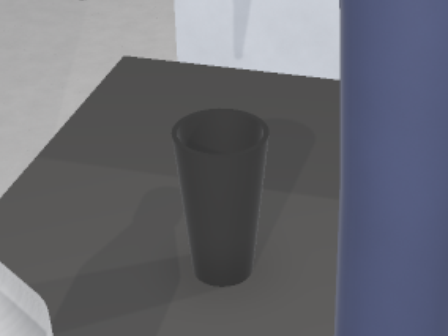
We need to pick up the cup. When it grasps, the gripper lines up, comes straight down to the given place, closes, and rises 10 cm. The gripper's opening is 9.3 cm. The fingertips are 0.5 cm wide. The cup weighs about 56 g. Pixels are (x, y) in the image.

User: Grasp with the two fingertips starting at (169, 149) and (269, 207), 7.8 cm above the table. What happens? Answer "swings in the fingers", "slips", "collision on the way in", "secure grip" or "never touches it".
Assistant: secure grip
